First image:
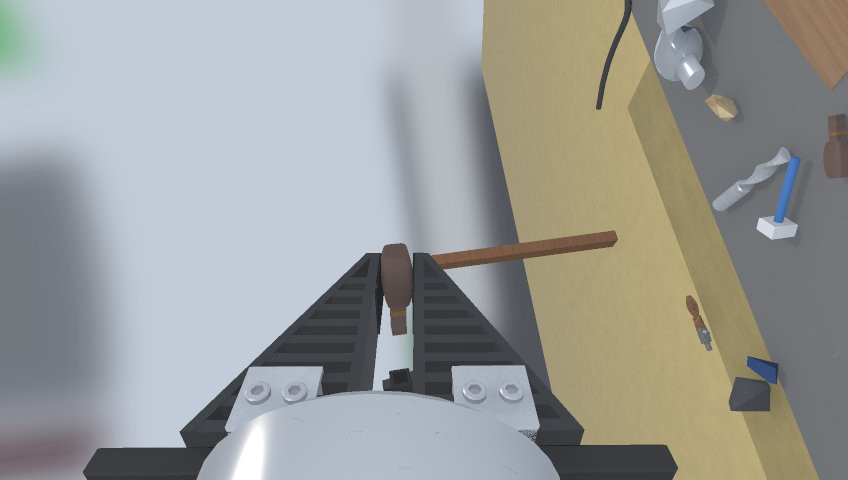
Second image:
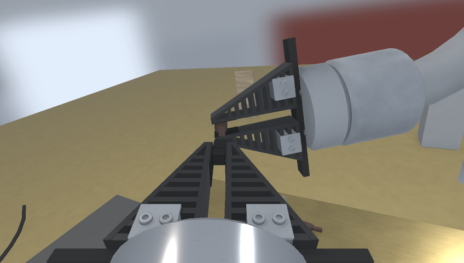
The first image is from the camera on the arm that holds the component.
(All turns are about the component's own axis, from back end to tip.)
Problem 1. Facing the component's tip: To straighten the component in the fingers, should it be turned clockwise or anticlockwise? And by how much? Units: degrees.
anticlockwise, 11°
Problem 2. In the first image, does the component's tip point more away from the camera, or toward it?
away
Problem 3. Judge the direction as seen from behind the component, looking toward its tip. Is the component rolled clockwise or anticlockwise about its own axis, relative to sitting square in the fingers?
anticlockwise
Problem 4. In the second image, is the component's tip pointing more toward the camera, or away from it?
toward
